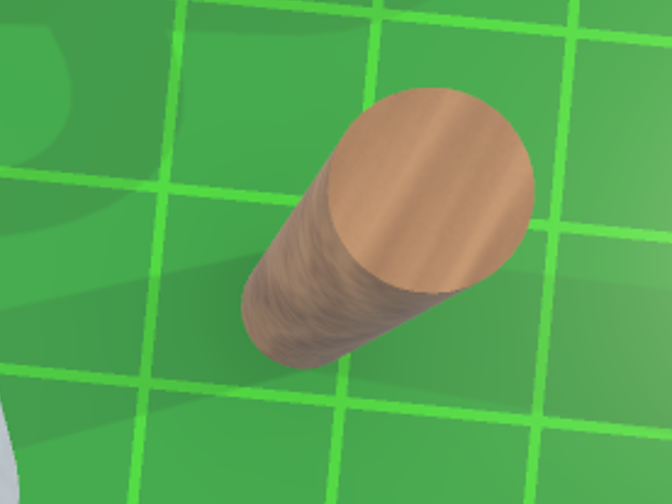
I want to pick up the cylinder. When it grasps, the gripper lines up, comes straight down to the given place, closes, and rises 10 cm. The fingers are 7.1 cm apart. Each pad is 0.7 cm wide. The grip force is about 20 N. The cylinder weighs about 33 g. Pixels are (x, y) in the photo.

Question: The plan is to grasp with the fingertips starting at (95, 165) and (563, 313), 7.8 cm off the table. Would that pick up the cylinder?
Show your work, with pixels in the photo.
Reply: Way in: clear.
The fingers overlap it by 2.9 cm from their tips.
Width at the pads: 2.7 cm
Once gripped, the pads press on it head-on.
Weight: about 33 g
Center of mass: (351, 262), 0.3 cm horizontally from the middle of where it's gripped
The pads can hold that.
Answer: Yes
